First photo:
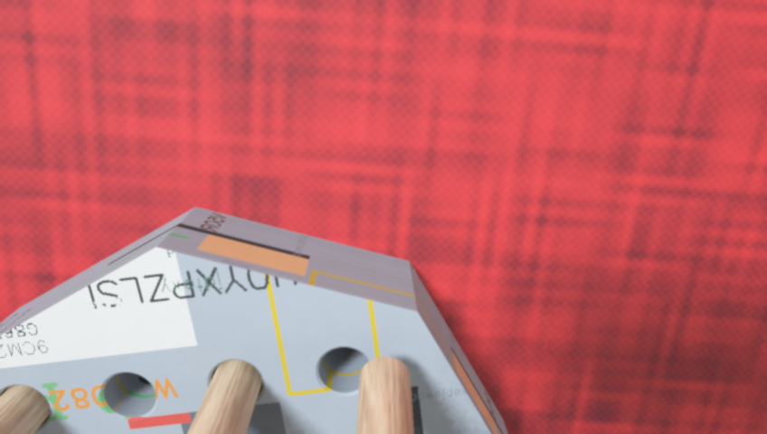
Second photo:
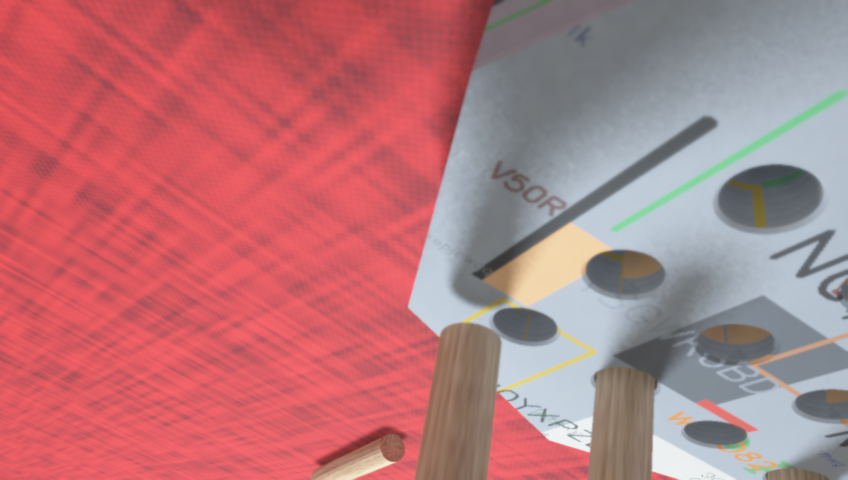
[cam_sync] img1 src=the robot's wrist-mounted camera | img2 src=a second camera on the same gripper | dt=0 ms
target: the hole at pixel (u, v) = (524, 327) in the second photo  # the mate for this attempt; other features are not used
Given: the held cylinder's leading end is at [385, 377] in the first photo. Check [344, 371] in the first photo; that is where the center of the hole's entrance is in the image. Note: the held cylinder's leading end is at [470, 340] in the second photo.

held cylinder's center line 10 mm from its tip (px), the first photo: [385, 412]
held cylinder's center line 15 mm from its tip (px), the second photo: [458, 425]
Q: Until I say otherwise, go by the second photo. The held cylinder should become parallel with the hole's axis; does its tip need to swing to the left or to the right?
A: right
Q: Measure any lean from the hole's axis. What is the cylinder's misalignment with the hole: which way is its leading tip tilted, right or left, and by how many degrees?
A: Left, 4 degrees
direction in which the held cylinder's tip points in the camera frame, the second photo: [0.17, -0.74, 0.65]
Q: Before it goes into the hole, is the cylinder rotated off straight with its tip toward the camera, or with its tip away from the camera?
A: It's rotated with its tip away from the camera.
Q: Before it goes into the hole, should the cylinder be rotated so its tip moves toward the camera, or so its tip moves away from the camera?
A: It should be rotated so its tip moves toward the camera.
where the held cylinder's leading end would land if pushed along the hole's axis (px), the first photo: [384, 360]
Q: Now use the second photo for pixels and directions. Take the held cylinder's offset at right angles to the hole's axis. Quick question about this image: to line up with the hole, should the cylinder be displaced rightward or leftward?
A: It should be displaced rightward.
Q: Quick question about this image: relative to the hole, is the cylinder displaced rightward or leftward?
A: It's displaced leftward.
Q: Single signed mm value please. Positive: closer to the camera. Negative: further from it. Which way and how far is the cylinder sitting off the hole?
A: 3
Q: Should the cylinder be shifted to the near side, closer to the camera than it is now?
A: No
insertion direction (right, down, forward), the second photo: [0.24, -0.76, 0.60]
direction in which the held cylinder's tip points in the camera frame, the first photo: [0.01, -0.37, 0.93]
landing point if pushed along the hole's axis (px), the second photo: [478, 307]
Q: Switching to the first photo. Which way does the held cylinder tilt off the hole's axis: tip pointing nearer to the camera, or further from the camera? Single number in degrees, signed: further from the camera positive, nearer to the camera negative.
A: -5
